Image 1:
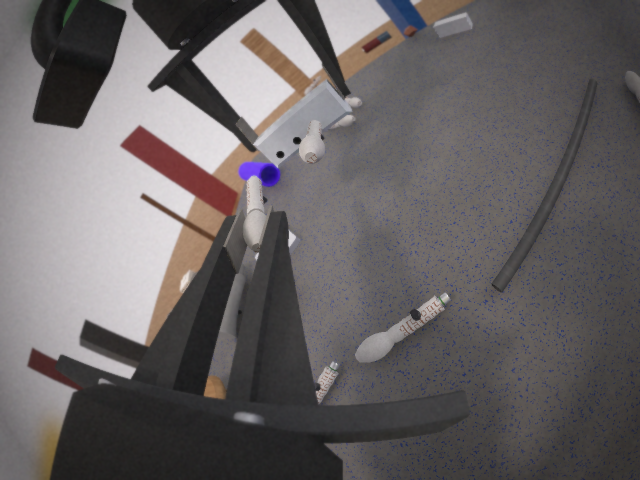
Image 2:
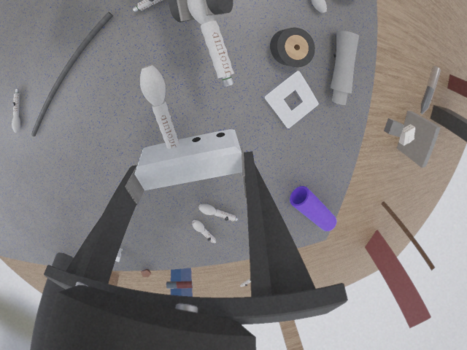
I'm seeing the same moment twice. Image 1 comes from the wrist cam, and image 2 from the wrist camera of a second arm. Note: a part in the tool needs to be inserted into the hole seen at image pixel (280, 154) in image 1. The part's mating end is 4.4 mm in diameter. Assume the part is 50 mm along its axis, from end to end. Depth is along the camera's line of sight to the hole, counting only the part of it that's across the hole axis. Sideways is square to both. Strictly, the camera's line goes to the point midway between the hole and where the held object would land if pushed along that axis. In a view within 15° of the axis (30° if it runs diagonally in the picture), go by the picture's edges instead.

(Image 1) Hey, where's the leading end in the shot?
[253, 178]

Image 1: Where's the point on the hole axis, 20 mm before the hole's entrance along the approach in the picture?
[274, 169]

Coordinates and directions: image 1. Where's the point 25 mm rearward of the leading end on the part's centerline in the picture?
[255, 207]

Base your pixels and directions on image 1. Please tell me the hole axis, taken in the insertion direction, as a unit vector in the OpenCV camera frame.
[0.02, -0.66, 0.75]

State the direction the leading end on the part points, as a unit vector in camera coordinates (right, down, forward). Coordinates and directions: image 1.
[-0.22, -0.69, 0.69]

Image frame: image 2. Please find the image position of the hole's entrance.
[220, 134]

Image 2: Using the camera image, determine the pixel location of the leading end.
[229, 85]

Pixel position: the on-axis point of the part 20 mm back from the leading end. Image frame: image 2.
[215, 44]

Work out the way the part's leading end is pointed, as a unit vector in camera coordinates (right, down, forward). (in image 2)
[0.29, 0.80, 0.53]

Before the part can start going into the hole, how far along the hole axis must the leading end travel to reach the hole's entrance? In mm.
29.3 mm

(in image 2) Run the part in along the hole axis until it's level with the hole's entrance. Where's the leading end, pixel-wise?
[236, 137]

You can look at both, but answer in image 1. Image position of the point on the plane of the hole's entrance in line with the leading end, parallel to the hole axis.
[264, 156]

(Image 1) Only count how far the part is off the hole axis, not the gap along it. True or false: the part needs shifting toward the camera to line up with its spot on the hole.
True

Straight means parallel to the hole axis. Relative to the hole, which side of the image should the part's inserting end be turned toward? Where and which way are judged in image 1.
Right

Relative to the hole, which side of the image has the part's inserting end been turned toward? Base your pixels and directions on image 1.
Left

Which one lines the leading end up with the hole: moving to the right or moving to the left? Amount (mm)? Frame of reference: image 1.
8.2 mm right
